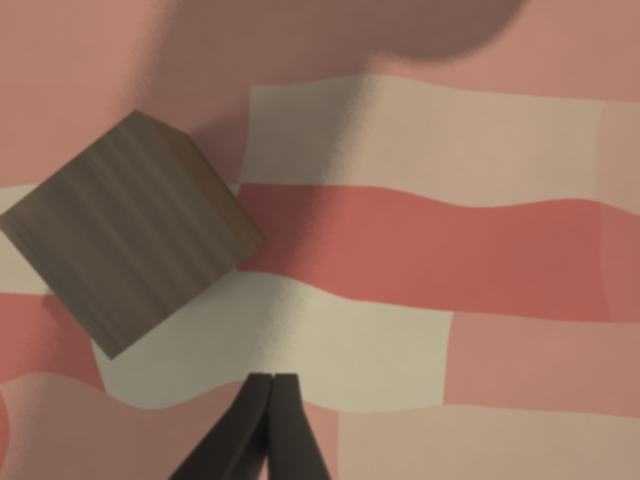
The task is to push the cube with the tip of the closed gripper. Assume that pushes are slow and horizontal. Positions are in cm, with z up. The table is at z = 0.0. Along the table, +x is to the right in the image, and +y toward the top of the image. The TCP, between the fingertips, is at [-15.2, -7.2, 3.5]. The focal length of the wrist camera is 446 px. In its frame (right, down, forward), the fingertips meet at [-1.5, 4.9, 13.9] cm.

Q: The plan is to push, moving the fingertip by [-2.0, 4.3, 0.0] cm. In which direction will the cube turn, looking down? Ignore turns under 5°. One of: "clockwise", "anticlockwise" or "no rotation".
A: anticlockwise

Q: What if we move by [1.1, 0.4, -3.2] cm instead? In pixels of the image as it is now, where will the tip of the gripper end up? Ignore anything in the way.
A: [309, 349]

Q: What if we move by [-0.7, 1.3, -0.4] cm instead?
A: [252, 352]

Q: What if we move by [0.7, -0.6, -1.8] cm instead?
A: [296, 390]
